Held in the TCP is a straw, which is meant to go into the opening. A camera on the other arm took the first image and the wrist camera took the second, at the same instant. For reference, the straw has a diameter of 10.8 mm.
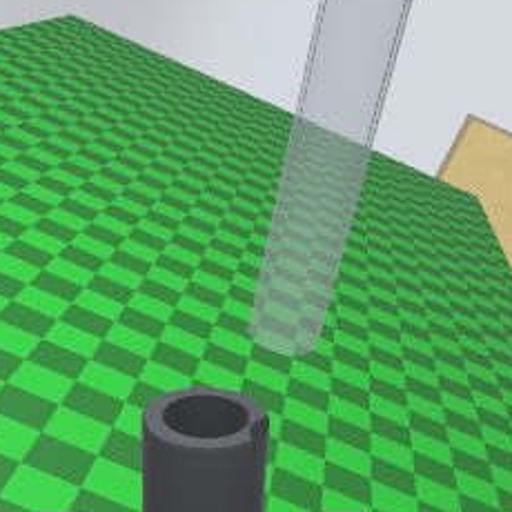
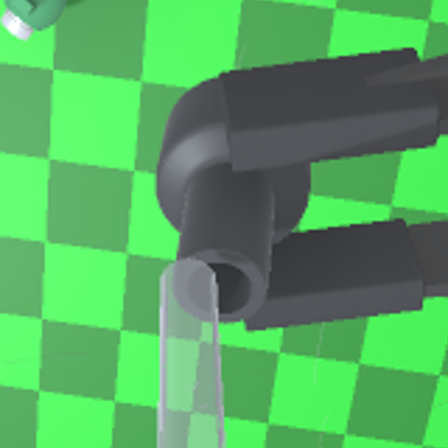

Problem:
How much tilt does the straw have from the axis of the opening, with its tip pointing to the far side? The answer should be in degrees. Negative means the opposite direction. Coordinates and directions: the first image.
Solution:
+7
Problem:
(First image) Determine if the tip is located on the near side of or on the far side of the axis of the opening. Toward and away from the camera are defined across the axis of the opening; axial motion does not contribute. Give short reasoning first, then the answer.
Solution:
The first image: tip at (283, 335), opening at (205, 415)
The second image: tip at (188, 282), opening at (219, 289)
Let g be the gap along the axis, d the offset away from the first image's camera, and s the offset to the right in the first image
s ≈ 11.3 mm
In the first image it looks 12.7 mm out along the axis: 0.87 g + 0.49 d - 0.02 s = 12.7
In the second image it looks -6.2 mm across the axis (right is positive): -0.99 d - 0.1 s = -6.2
Solving: g = 12.0 mm, d = 5.1 mm
Final answer: far side
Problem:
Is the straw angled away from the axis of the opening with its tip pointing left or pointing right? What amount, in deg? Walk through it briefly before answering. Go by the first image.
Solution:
Tip at (283, 335)
30 mm back along its center line: (330, 142)
If it were straight, that would be at (299, 132)
The difference has a component of 30.3 px right
At about 7.48 px/mm, that's 30.3 / 7.48 = 4.1 mm
Its tail end leans asin(4.1 / 30) = 8° that way, so its tip points left
Final answer: left, 8°
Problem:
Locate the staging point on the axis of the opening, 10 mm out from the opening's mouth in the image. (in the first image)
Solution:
(207, 358)
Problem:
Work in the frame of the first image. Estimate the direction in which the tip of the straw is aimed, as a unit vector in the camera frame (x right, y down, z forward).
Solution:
[-0.15, 0.76, 0.63]
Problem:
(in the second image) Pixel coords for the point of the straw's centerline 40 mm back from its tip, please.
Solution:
(191, 409)
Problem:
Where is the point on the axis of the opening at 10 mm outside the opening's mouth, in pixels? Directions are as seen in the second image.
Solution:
(215, 320)
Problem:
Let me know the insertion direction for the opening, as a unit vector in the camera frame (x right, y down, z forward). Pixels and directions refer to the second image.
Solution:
[0.10, -0.75, 0.65]
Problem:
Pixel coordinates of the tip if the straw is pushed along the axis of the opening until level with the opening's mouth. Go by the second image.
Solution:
(194, 244)
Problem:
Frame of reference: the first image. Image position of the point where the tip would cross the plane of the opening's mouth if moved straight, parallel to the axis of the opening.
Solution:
(277, 404)
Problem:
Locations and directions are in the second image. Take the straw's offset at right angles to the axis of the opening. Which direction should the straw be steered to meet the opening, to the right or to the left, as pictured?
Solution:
It should be steered to the right.
